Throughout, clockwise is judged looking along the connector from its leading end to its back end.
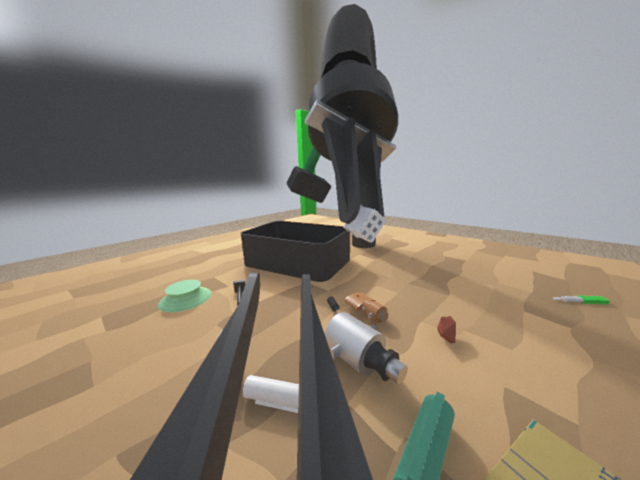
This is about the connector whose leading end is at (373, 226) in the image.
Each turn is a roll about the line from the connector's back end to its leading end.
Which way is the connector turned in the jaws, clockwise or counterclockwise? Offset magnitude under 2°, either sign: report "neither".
clockwise
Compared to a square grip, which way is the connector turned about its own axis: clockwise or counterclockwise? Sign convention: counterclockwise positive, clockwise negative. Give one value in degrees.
-16.3
